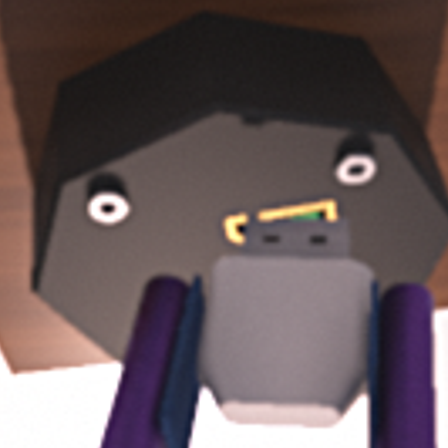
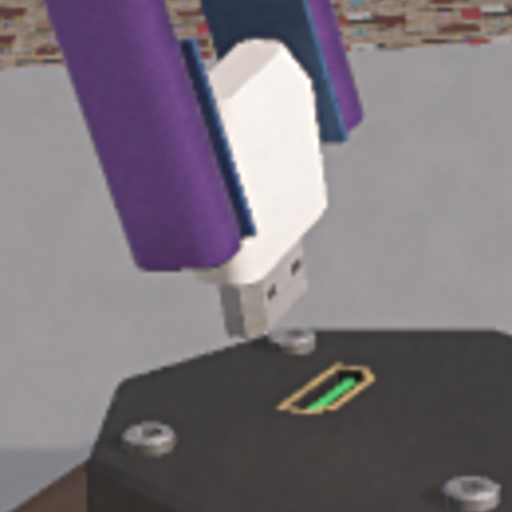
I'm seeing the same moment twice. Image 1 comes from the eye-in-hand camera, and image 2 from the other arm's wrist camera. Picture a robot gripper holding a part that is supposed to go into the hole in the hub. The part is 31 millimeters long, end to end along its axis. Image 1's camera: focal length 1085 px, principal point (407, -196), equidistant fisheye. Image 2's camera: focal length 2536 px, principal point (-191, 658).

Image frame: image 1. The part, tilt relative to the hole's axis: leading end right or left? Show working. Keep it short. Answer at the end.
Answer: Leading end at (298, 227)
30 mm back along its center line: (280, 409)
If it were straight, that would be at (341, 405)
The difference has a component of 60.1 px left
At about 8.42 px/mm, that's 60.1 / 8.42 = 7.1 mm
Its rear end leans asin(7.1 / 30) = 14° that way, so its leading end points right
So: Right

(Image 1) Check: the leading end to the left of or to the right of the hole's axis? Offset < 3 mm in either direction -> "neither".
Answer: neither

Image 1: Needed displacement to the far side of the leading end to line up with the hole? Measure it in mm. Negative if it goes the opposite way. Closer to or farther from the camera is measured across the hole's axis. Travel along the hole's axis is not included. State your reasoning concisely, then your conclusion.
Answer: Image 1: leading end at (298, 227), hole at (282, 225)
Image 2: leading end at (271, 308), hole at (331, 389)
Let g be the gap along the axis, d the offset away from image 1's camera, and s the offset to the right in image 1
s ≈ 2.2 mm
In image 1 it looks 0.7 mm out along the axis: 0.75 g + 0.66 d - 0.01 s = 0.7
In image 2 it looks 9.9 mm out along the axis: 0.93 g - 0.14 d + 0.33 s = 9.9
Solving: g = 8.6 mm, d = -8.6 mm
So: 8.6

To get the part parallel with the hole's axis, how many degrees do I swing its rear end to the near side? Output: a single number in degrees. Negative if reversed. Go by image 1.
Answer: -1

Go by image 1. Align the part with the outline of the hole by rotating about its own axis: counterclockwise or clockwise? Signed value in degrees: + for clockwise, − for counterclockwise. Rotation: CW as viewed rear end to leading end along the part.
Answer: -1

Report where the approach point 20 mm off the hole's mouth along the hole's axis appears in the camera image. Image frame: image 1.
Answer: (305, 330)

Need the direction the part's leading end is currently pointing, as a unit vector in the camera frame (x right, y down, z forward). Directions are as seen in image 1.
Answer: [0.00, -0.45, 0.90]

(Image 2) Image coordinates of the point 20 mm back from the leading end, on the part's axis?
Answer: (249, 159)

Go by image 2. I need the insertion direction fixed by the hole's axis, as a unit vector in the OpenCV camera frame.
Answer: [0.09, 0.89, 0.44]

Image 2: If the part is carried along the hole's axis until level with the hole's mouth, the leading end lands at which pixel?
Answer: (272, 375)

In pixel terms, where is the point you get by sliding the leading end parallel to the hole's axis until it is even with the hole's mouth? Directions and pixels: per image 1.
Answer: (288, 184)

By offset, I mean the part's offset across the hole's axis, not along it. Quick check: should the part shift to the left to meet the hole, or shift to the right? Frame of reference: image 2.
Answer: It should shift to the right.

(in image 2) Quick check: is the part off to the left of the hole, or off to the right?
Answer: It's off to the left.
